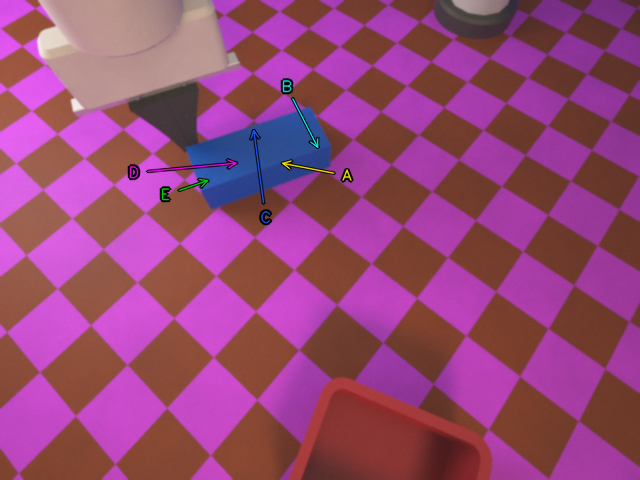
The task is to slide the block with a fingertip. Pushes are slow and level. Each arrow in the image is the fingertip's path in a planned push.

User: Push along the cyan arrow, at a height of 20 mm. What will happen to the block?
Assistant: It slides, and turns clockwise by about 30° (seen from above).
